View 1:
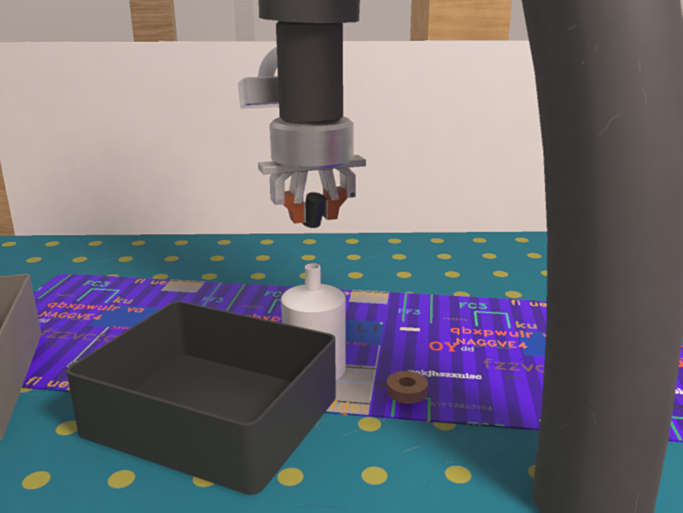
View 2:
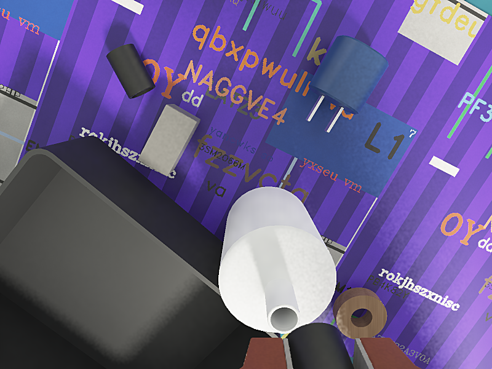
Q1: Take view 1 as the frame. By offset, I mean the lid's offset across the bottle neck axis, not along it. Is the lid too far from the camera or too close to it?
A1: Too far from the camera, by 16.4 mm.

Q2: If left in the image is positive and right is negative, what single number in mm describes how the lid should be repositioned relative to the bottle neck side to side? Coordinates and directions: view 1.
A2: -0.7 mm

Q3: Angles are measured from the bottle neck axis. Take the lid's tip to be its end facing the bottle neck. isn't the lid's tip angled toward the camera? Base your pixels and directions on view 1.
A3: no

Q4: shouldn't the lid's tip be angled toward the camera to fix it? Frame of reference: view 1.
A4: yes

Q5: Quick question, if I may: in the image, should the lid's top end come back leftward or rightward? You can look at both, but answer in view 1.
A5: It should come back 10.8° leftward.
